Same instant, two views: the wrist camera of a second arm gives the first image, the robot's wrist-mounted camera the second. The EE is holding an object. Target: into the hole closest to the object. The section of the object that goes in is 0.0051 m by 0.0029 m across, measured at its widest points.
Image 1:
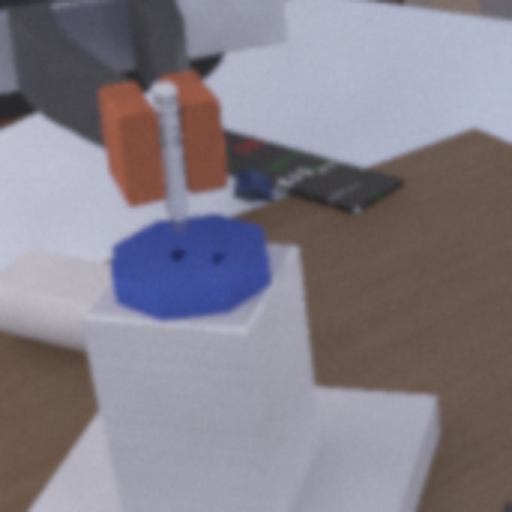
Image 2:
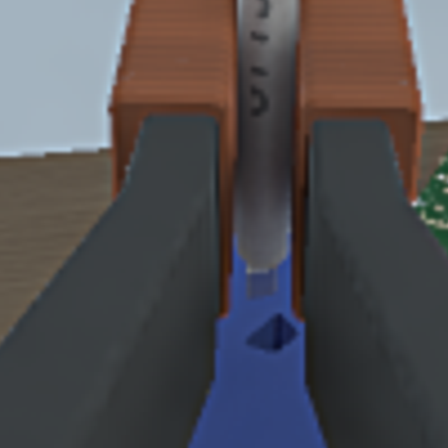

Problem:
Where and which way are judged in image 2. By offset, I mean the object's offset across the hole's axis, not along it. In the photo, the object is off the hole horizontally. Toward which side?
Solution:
The left side
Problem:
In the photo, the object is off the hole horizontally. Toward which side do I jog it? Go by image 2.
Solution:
The right side
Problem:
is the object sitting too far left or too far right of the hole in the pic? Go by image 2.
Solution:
too far left
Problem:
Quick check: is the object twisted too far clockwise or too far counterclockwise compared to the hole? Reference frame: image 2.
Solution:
counterclockwise
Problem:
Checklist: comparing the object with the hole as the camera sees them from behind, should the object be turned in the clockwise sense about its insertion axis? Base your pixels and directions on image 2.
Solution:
Yes
